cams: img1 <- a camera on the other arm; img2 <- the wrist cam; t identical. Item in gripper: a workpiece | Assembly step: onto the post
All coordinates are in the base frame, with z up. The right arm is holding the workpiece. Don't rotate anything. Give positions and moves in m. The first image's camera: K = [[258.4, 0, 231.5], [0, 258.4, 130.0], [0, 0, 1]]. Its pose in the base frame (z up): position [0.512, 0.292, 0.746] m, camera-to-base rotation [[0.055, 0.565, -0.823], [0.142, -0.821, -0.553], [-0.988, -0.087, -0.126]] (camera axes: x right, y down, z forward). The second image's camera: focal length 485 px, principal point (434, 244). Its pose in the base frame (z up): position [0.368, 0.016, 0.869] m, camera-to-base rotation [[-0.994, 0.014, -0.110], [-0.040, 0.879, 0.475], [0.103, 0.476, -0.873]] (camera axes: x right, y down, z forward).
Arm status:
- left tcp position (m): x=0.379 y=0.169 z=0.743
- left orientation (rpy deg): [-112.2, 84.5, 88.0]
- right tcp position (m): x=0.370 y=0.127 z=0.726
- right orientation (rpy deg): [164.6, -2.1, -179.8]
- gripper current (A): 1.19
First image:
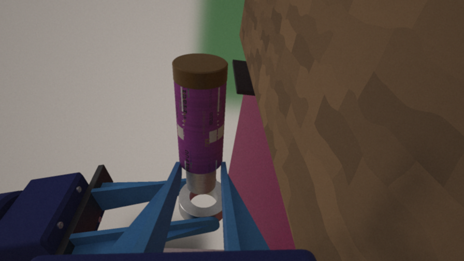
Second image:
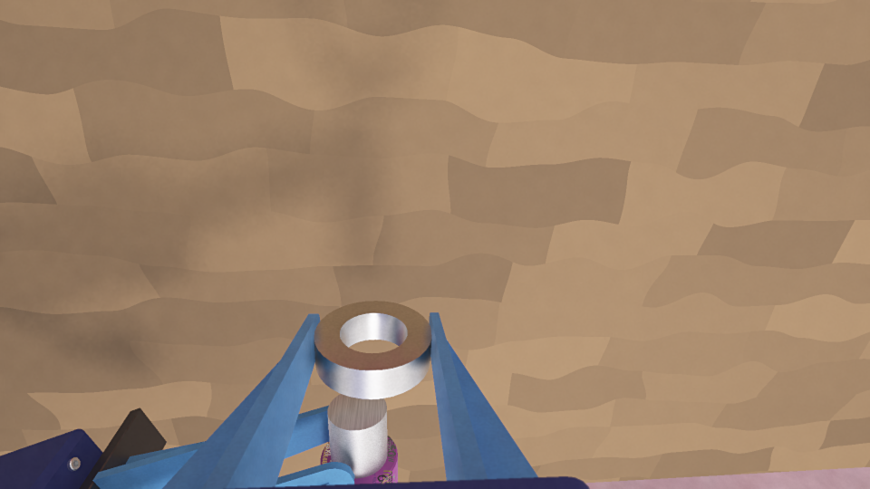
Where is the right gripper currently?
x=0.370 y=0.127 z=0.726
